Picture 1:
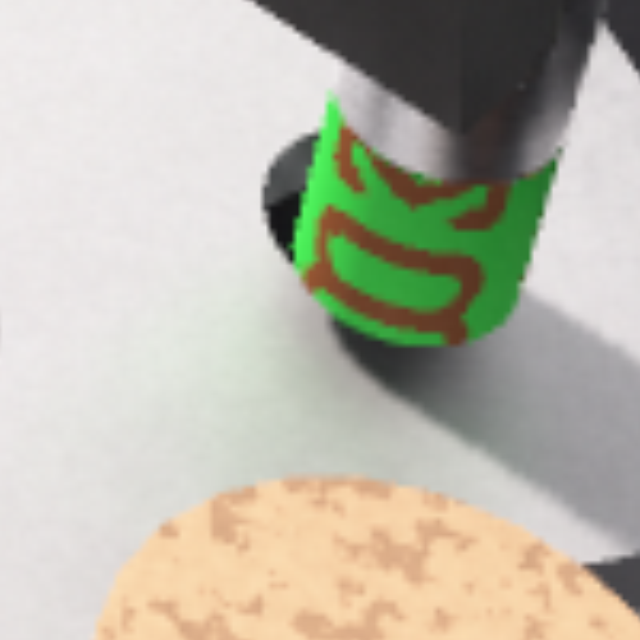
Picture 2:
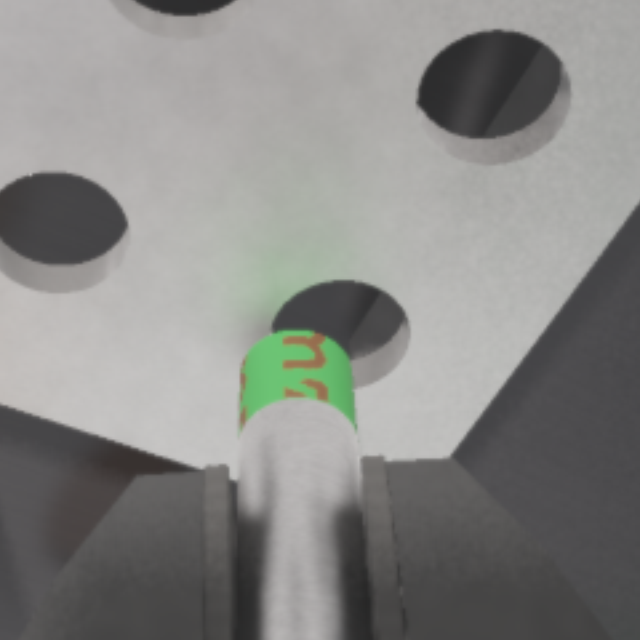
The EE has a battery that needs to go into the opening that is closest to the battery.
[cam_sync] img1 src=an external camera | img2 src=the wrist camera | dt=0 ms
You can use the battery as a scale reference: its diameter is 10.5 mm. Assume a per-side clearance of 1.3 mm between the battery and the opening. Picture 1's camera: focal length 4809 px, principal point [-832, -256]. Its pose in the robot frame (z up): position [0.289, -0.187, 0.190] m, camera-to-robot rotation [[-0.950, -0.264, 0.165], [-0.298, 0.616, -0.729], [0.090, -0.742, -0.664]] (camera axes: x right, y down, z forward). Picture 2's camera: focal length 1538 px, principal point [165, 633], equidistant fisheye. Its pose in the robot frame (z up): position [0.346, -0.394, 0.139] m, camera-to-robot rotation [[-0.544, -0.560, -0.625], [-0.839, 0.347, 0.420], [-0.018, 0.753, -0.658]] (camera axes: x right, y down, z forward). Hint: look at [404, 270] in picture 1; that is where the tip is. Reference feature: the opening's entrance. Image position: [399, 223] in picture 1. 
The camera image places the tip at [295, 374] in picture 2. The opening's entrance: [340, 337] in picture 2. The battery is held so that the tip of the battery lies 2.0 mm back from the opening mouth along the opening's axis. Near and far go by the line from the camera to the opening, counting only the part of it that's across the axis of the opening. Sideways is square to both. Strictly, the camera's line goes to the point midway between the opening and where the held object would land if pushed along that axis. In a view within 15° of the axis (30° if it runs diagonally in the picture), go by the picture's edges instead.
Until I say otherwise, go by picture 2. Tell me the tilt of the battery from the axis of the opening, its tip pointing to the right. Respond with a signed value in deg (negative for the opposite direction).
1

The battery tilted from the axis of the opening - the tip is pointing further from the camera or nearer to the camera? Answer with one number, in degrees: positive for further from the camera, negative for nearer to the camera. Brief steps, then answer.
Tip at [295, 374]
30 mm back along its center line: [302, 596]
If it were straight, that would be at [311, 614]
The difference has a component of 18.2 px nearer to the camera
At about 8.52 px/mm, that's 18.2 / 8.52 = 2.1 mm
Its rear end leans asin(2.1 / 30) = 4° that way, so its tip points further from the camera
So: 4

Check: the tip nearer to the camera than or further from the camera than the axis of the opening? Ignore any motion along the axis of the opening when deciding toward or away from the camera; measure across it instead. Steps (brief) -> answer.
Picture 2: tip at [295, 374], opening at [340, 337]
Picture 1: tip at [404, 270], opening at [399, 223]
Let g be the gap along the axis, d the offset away from picture 2's camera, and s the offset to the right in picture 2
s ≈ -4.4 mm
In picture 2 it looks 3.0 mm out along the axis: 0.62 g + 0.79 d + 0.02 s = 3.0
In picture 1 it looks -2.0 mm out along the axis: 0.72 g - 0.2 d + 0.66 s = -2.0
Solving: g = 1.9 mm, d = 2.4 mm
So: further

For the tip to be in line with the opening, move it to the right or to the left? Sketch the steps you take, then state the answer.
Tip at [295, 374], opening at [340, 337]
Gap along the axis ≈ 2.0 mm
Pushed straight in, it lands at [294, 360]
Its miss has a component of 47.3 px to the left
Scale that way ≈ 10.7 px/mm
Offset = 47.3 / 10.7 = 4.4 mm
So: right
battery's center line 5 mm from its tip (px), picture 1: [425, 194]
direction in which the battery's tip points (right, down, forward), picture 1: [-0.03, 0.77, 0.64]
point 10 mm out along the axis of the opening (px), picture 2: [347, 406]
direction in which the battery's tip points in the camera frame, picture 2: [0.05, -0.71, 0.71]
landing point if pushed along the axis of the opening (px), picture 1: [393, 299]
